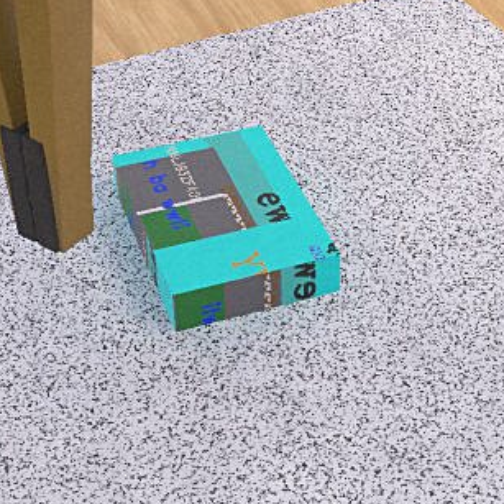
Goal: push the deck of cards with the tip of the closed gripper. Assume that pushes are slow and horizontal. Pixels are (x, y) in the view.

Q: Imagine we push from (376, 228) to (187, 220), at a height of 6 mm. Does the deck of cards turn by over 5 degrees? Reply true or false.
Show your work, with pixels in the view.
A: In the view, it goes mostly left.
The center of mass is at (221, 220). Projected to the push's height, it's at (221, 225).
The push's line passes through the center of mass.
Pushing left, through the center of mass, slides it with almost no turn.
Answer: false
